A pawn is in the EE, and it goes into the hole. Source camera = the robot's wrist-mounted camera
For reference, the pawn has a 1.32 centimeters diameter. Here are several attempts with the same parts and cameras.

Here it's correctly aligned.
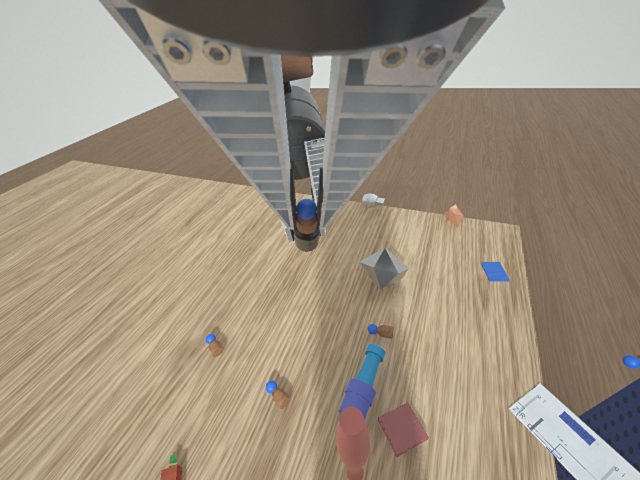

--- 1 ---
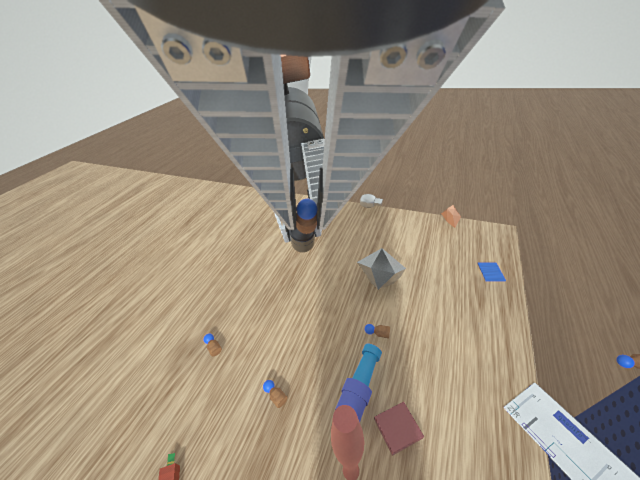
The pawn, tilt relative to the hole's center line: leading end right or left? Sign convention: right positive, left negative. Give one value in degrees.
-1
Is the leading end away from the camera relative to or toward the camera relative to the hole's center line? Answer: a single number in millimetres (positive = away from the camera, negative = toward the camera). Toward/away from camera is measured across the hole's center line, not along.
-0.3
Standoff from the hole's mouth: 9.6 mm

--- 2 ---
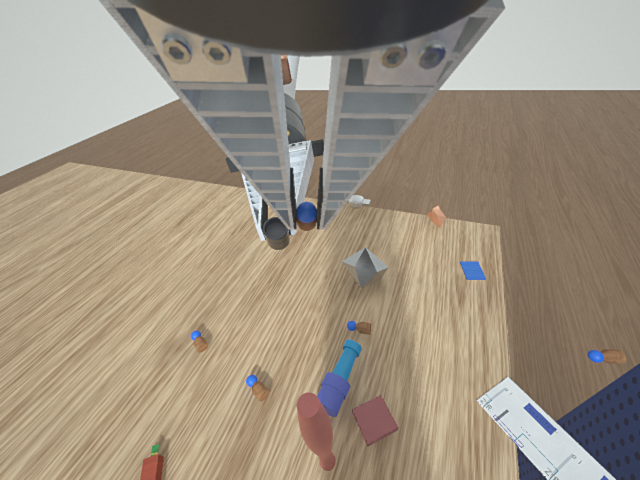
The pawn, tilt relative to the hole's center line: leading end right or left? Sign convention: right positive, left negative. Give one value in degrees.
2
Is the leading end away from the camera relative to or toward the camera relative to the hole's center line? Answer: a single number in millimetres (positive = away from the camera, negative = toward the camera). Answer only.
-6.5
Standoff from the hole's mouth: 19.5 mm

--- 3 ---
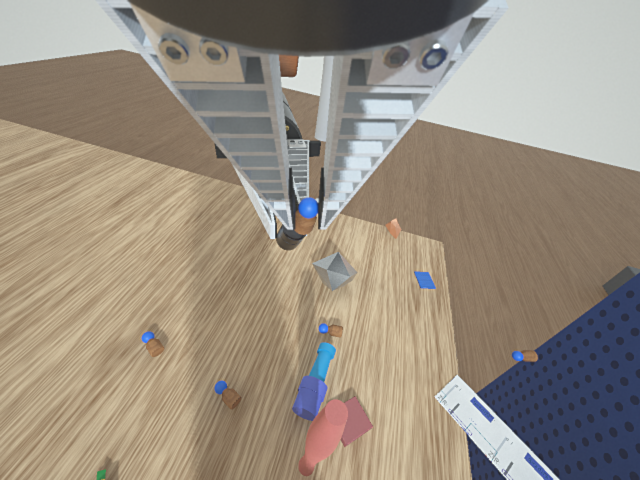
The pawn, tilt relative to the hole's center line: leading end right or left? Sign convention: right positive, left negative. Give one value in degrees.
7
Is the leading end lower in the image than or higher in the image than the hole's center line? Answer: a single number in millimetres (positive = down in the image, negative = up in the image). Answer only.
2.6
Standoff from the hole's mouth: 11.2 mm
